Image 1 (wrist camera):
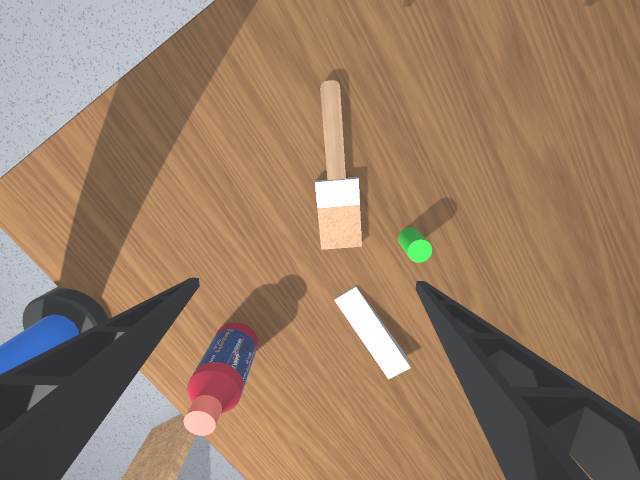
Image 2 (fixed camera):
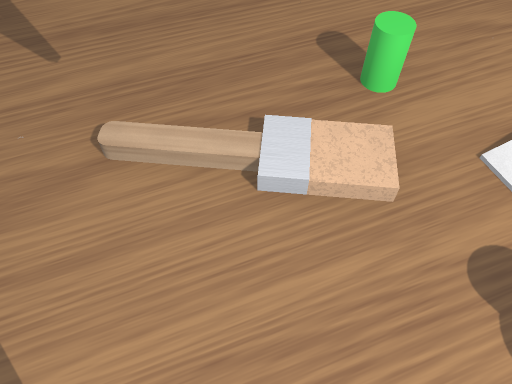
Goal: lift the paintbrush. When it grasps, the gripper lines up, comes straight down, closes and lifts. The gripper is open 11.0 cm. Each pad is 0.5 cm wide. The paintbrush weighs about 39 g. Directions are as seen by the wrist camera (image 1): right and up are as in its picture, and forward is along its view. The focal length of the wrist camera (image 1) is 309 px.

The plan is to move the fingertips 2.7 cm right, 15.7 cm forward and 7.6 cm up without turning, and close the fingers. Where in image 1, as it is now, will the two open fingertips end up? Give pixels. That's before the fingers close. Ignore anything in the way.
[286, 186] and [394, 187]

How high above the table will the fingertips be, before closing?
0.3 cm

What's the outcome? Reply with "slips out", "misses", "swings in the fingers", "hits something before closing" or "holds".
holds
